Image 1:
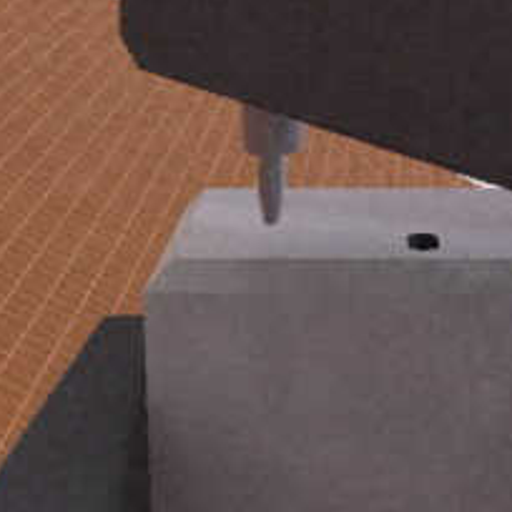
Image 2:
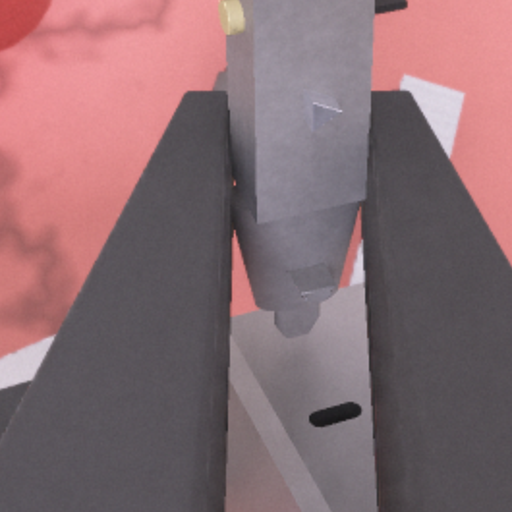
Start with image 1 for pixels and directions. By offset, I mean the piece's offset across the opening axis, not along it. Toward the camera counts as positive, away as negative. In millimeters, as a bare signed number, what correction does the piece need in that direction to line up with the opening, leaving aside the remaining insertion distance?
1

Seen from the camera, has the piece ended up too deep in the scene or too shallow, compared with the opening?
Too deep

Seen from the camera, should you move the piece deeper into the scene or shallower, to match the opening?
Shallower

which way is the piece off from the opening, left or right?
left
